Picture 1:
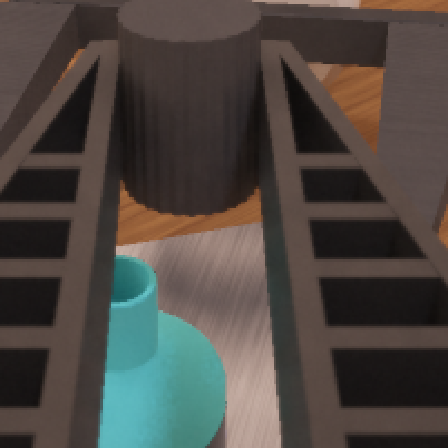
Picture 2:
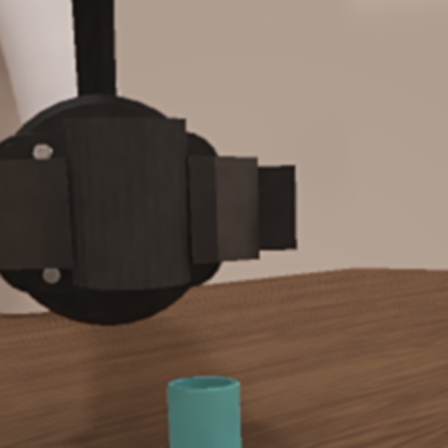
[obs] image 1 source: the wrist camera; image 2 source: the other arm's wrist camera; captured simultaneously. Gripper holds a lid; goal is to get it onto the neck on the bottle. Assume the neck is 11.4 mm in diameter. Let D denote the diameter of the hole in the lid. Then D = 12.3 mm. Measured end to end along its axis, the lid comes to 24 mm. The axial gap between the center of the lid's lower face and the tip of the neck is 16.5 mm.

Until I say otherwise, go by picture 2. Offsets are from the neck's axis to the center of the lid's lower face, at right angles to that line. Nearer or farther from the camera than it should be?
nearer

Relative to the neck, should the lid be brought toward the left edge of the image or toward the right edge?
It should be brought toward the right edge.

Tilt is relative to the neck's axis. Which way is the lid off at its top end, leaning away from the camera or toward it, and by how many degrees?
Toward the camera, 4°

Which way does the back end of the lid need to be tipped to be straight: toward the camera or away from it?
The back end needs to be tipped away from the camera.

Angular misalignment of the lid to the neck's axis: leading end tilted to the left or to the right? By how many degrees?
left, 1 degree
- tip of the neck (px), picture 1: (115, 280)
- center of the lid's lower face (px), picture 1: (190, 180)
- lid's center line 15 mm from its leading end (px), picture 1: (189, 77)
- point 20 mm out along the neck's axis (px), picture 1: (111, 158)
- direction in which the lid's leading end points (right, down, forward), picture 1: [0.01, 0.92, 0.39]
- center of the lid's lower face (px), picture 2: (132, 281)
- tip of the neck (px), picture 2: (203, 383)
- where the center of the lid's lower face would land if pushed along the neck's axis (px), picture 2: (138, 386)
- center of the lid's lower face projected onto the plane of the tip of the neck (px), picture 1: (190, 279)

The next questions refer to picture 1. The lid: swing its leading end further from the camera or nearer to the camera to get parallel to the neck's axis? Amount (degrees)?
further, 4 degrees
